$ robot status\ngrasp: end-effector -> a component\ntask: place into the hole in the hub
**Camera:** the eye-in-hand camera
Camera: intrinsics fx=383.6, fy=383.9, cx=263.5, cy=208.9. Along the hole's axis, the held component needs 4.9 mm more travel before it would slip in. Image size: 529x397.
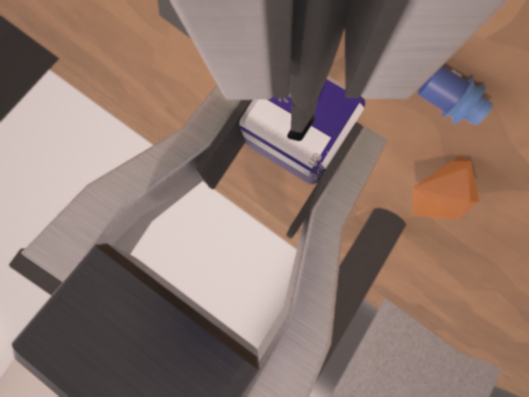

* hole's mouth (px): [302, 125]
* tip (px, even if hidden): [303, 118]
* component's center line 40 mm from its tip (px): [316, 34]
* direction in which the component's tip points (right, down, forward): [0.05, 0.09, 0.99]
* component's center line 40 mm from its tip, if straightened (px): [317, 33]
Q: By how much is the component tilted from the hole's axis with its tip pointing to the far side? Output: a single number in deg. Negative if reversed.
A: 0
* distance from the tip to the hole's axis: 0 mm
